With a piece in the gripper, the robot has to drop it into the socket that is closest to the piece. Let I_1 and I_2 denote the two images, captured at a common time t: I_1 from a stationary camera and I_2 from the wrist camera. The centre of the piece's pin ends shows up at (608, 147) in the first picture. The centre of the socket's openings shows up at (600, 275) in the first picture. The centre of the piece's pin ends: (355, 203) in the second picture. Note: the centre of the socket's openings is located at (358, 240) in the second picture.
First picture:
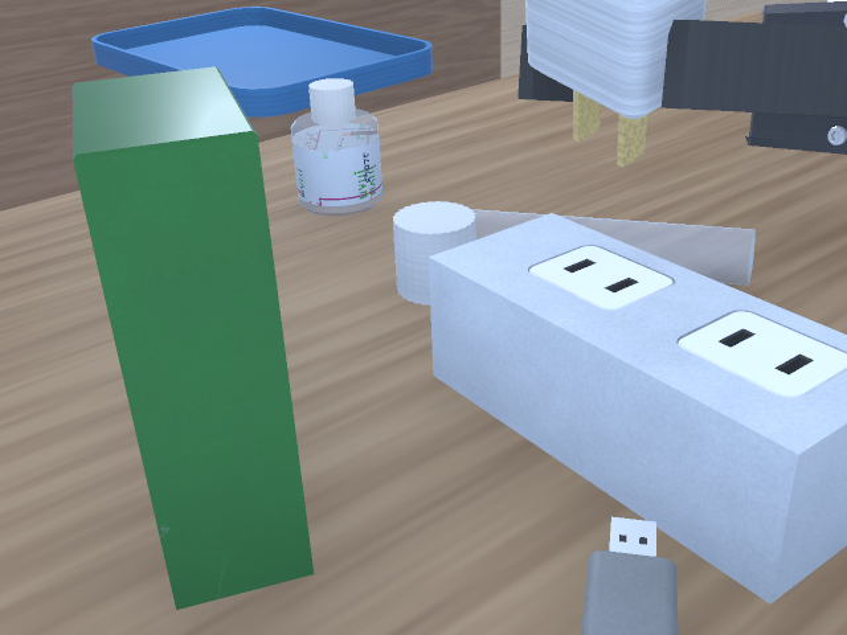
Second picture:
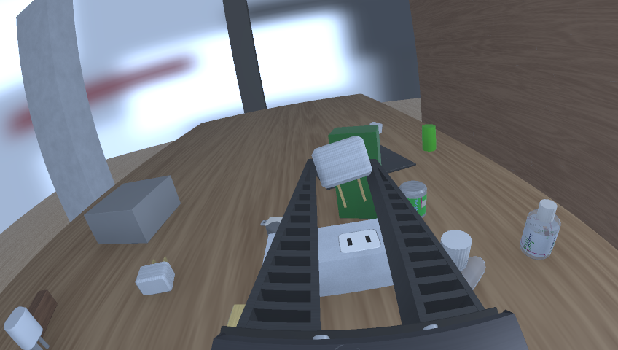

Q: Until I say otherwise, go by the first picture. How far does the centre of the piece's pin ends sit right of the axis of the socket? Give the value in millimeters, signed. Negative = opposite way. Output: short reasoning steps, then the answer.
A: Tip at (608, 147), socket at (600, 275)
Gap along the axis ≈ 29.4 mm
Pushed straight in, it lands at (601, 275)
Its miss has a component of 0.8 px right
Scale that way ≈ 4.6 px/mm
Offset = 0.8 / 4.6 = 0.2 mm
Final answer: +0.2
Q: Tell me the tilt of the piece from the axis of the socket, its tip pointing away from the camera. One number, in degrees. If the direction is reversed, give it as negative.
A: +16
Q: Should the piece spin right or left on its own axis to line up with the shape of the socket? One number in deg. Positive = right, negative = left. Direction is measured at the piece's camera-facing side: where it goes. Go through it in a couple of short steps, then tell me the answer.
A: Across its tip, its midline runs from (584, 134) to (633, 162)
Matched to the socket, that would run from (583, 134) to (634, 161)
So it's rolled about 1° left
Final answer: +1
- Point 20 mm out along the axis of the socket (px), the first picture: (605, 190)
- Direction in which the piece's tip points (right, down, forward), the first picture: [0.12, 0.71, 0.70]
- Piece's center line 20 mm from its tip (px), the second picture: (345, 173)
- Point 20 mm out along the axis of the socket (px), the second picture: (356, 215)
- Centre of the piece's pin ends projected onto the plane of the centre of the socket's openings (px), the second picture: (358, 240)
